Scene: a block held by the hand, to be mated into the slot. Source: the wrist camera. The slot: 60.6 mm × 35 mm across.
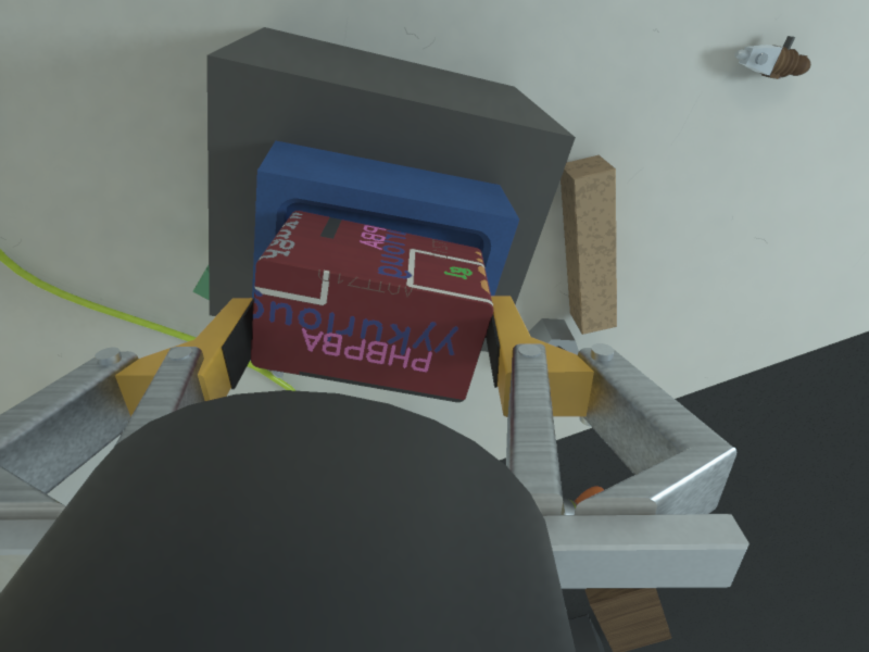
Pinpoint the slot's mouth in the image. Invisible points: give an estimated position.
[380, 273]
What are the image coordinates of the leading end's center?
[380, 276]
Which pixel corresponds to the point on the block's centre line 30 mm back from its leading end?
[371, 325]
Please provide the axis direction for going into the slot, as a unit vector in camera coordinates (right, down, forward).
[-0.09, -0.56, 0.83]
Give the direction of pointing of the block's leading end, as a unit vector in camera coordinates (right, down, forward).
[-0.01, -0.50, 0.86]
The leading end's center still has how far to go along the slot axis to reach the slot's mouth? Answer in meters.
0.003 m
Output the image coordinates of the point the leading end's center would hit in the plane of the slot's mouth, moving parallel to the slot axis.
[380, 271]
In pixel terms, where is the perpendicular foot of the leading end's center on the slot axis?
[380, 278]
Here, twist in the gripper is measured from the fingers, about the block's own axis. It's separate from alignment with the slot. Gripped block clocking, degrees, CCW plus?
-13°
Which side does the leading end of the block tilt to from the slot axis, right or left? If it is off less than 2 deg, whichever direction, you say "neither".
right
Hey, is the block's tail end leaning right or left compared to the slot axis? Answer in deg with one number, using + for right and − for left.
-5
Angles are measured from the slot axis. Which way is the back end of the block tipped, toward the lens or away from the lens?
Toward the lens
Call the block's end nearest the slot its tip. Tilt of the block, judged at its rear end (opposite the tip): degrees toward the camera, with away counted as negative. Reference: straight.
4°
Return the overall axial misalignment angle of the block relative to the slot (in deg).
6 deg
